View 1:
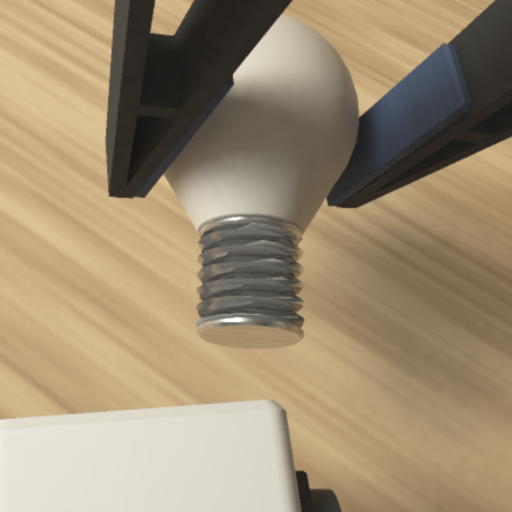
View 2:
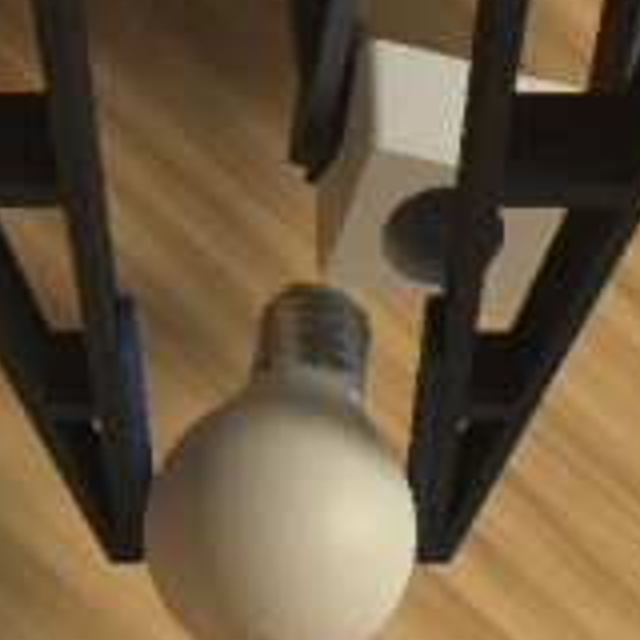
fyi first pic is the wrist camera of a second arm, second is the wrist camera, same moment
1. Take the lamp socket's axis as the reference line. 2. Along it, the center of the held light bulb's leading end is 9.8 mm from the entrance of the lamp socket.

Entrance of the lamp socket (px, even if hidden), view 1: (150, 420)
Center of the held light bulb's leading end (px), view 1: (249, 337)
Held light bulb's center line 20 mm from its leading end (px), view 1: (250, 191)
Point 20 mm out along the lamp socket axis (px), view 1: (137, 246)
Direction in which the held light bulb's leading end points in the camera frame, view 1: [-0.07, 0.88, -0.46]
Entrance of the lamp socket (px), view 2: (442, 237)
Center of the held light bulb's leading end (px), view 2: (316, 324)
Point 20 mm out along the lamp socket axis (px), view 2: (449, 368)
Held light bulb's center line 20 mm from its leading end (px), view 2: (294, 453)
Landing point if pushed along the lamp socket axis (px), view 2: (315, 262)
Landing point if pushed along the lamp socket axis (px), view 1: (261, 419)

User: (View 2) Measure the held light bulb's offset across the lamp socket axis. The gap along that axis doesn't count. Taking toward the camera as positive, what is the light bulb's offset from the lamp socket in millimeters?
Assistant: -2.6 mm

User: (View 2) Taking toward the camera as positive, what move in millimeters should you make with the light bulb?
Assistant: 2.6 mm

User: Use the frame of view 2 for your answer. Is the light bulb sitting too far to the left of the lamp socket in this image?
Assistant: Yes

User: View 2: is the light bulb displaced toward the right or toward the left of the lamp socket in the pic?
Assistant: toward the left

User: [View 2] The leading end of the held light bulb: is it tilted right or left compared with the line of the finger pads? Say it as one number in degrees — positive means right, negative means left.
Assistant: 7.9

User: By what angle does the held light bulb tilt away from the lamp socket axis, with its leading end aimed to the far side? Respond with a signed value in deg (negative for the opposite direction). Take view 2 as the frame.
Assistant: 2.5

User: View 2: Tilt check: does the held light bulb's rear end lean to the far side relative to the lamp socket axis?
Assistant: No

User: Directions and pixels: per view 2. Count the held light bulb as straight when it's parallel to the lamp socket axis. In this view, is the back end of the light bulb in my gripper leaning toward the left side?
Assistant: Yes

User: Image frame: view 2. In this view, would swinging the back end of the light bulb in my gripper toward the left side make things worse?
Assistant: Yes

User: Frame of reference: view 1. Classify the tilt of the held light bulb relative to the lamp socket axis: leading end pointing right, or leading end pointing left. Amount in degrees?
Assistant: 8.0° left

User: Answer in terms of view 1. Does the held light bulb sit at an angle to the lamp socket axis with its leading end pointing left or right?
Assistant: Left
